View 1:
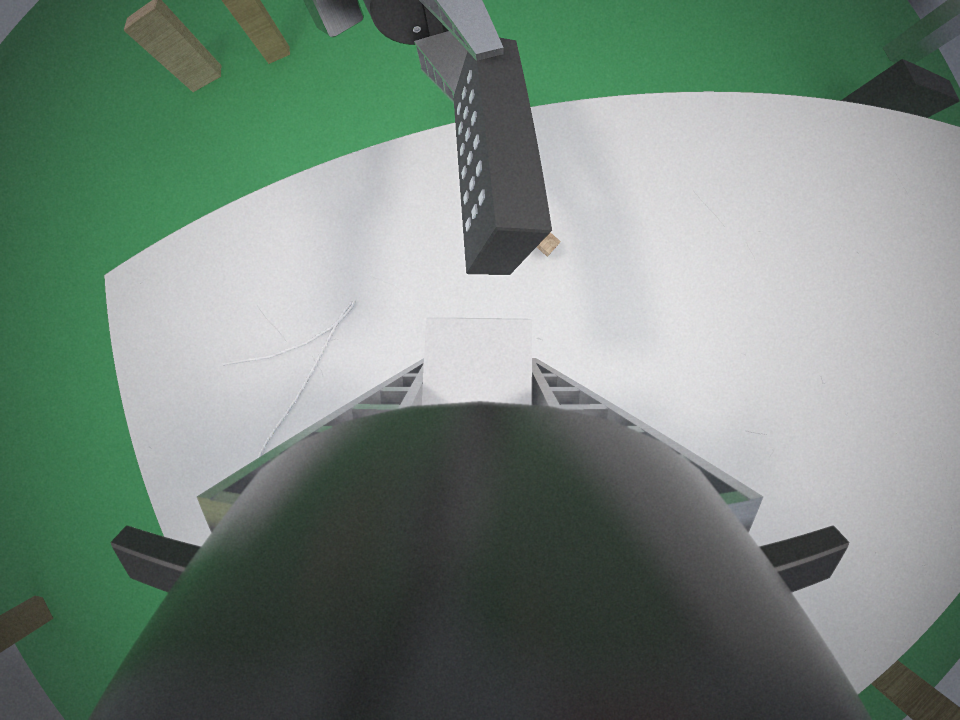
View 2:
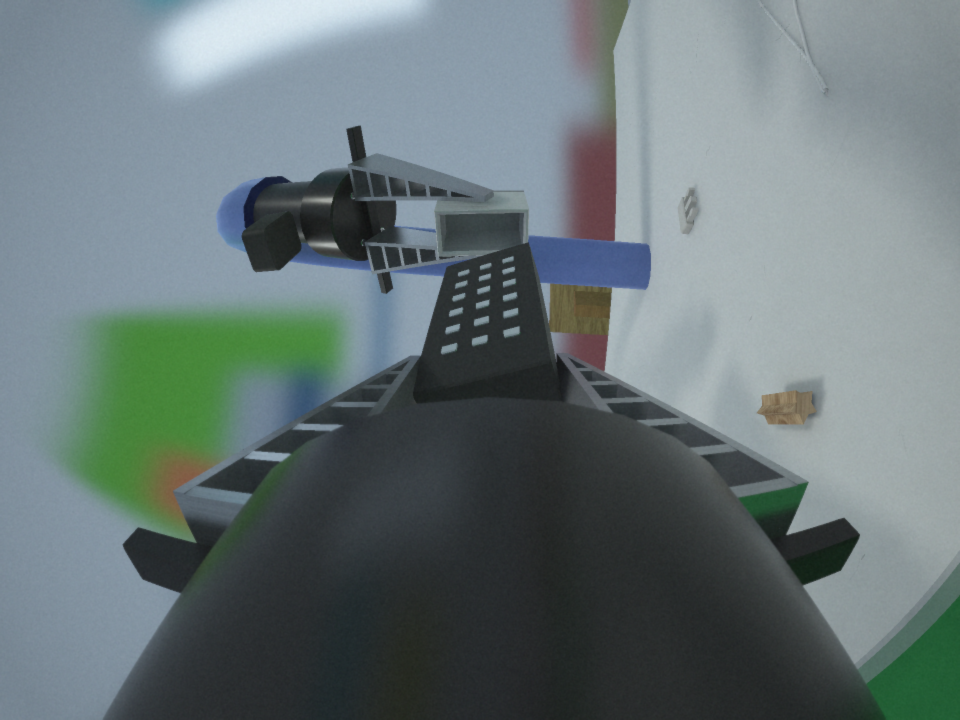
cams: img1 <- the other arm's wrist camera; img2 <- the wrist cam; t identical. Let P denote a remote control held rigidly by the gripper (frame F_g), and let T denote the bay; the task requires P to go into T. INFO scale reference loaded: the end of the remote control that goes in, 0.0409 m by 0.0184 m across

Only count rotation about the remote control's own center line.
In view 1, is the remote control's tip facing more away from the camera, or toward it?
toward
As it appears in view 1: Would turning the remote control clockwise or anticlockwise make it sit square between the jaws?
anticlockwise
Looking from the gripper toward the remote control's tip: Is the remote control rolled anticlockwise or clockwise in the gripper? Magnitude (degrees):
anticlockwise, 17°
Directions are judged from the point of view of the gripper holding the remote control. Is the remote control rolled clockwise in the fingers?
no
